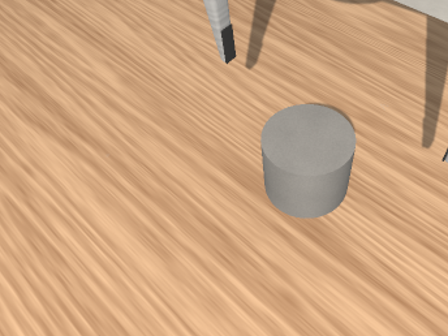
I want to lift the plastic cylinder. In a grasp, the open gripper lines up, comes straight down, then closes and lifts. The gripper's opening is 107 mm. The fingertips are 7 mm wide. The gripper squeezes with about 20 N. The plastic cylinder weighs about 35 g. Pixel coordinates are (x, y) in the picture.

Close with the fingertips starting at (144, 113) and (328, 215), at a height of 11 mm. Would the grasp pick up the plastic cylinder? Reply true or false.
false
